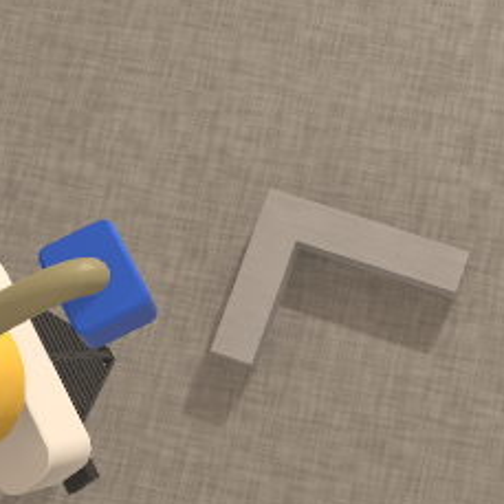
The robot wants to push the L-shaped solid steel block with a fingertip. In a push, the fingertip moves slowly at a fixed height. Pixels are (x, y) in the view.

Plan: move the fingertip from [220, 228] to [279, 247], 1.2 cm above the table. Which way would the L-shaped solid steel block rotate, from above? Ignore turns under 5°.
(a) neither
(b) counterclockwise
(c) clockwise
a
